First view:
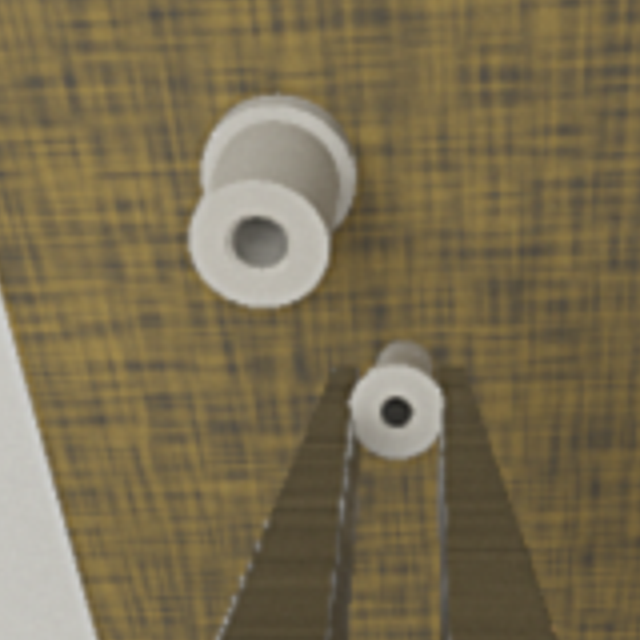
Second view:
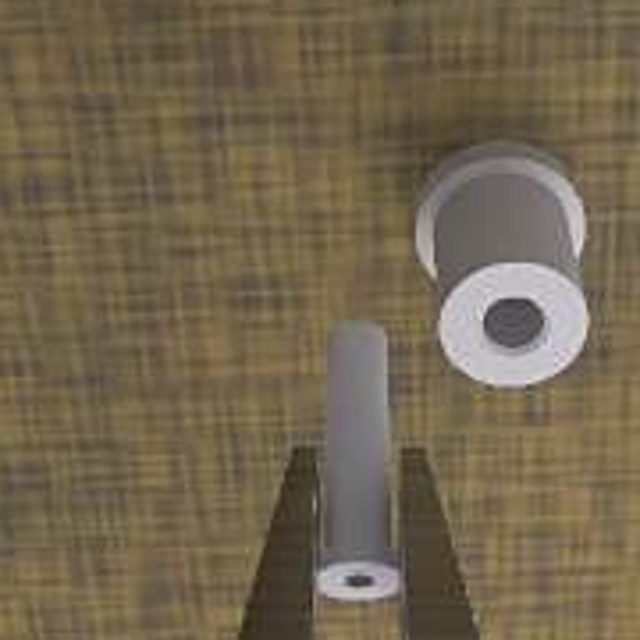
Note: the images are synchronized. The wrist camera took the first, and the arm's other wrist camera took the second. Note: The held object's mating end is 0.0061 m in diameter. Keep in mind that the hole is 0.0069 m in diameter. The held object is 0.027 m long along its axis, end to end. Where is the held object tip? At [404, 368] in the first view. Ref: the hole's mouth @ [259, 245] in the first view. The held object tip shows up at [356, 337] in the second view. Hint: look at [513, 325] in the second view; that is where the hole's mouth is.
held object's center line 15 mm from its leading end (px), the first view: [400, 390]
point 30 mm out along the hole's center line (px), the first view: [219, 382]
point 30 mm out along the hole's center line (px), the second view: [538, 498]
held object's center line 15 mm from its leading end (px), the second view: [357, 469]
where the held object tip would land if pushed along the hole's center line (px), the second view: [356, 263]
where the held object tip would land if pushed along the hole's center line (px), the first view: [406, 306]

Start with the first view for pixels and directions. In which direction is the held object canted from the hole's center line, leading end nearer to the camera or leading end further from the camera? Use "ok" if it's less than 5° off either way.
further

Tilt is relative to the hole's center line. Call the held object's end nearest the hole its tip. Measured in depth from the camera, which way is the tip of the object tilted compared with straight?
Away from the camera

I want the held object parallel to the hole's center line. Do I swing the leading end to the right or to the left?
left

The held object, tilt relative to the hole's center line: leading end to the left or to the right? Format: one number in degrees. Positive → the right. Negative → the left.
5

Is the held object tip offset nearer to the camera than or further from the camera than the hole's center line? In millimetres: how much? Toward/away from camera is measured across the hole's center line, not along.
4.9 mm further

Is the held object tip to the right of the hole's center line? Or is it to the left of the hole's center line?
right

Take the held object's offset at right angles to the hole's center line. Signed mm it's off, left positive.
-18.5 mm
